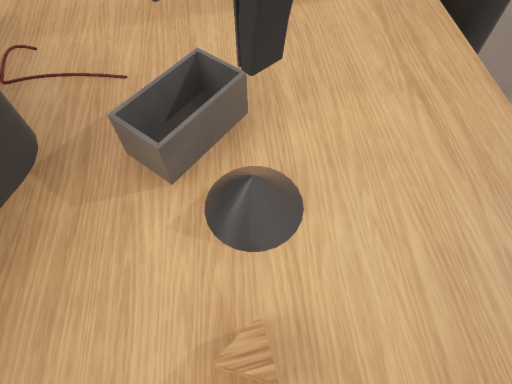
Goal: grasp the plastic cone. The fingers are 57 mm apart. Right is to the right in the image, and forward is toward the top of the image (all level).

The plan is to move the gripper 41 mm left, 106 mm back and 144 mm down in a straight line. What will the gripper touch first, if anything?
Nothing
